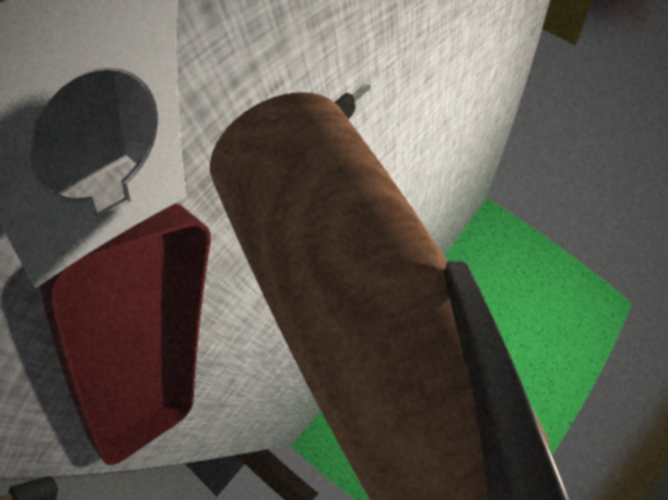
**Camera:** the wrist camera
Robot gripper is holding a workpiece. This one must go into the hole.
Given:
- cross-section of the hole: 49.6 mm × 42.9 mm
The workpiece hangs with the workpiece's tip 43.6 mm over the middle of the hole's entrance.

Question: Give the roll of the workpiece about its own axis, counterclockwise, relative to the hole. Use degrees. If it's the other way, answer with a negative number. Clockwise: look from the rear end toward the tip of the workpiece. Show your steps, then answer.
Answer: Across its tip, its midline runs from [213, 158] to [335, 141]
Matched to the hole, that would run from [213, 159] to [335, 141]
So it's rolled about 0°
=> 0
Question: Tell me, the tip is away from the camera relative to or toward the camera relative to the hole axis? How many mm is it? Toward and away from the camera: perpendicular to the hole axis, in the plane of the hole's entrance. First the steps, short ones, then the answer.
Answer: Tip at [278, 148], hole at [97, 138]
Gap along the axis ≈ 43.6 mm
Pushed straight in, it lands at [195, 105]
Its miss has a component of 64.2 px away from the camera
Scale that way ≈ 2.37 px/mm
Offset = 64.2 / 2.37 = 27.1 mm
=> 27.1 mm away
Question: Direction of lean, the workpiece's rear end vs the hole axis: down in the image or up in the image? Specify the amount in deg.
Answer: 23° down
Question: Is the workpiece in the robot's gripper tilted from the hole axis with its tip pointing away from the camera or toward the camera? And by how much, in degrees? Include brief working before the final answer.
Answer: If it were straight, the workpiece would be seen about 52° from end-on
It's seen about 50° from end-on
Its rear end leans 52 - 50 = 2° toward the camera, so its tip points away from the camera
=> 2° away
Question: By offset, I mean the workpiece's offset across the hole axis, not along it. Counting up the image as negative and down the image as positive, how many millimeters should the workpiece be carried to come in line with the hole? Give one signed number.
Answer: +26.0 mm
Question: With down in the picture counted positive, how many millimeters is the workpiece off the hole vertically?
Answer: -26.0 mm
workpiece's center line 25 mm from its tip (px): [315, 213]
